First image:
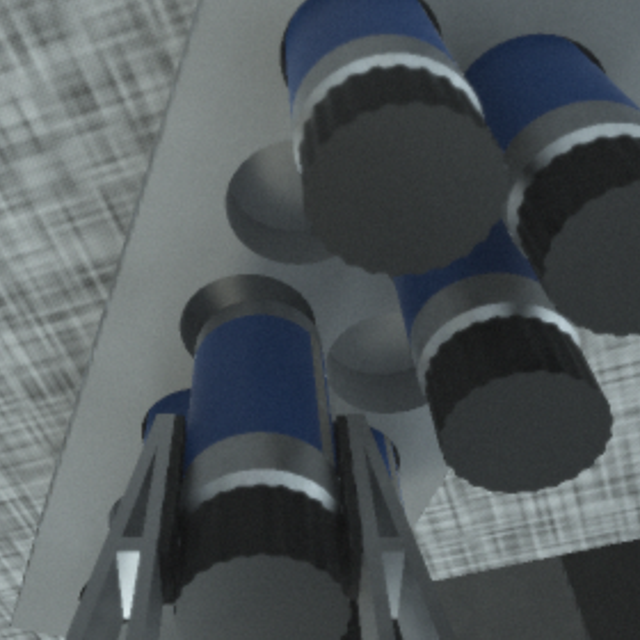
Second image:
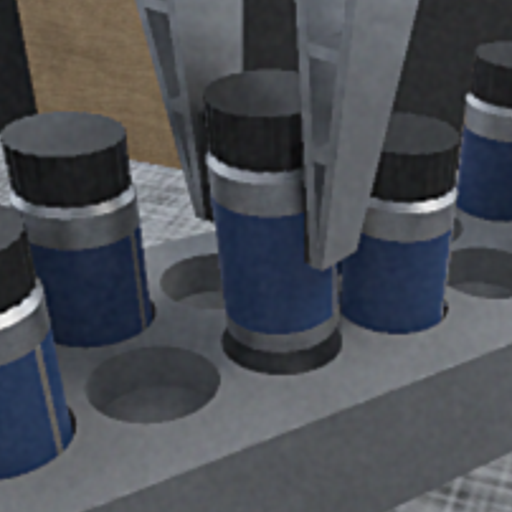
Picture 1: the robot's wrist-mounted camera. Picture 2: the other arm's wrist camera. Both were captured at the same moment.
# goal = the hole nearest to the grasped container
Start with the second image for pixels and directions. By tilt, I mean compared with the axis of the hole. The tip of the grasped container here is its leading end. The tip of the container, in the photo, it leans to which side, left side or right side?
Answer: right

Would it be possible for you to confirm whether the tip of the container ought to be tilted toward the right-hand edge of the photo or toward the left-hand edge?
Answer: It ought to be tilted toward the left-hand edge.

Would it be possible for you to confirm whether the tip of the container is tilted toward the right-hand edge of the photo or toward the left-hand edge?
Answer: It is tilted toward the right-hand edge.

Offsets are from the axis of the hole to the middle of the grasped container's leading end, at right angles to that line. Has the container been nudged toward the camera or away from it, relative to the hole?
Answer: Away from it

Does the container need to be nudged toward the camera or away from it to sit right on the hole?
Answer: Toward it

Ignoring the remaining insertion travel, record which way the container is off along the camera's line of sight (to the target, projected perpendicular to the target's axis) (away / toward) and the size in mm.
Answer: Away, 4.1 mm

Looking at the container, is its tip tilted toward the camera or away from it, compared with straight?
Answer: away

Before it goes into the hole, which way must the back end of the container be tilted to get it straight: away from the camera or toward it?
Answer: The back end must be tilted 2.1° away from the camera.

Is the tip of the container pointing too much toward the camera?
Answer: No
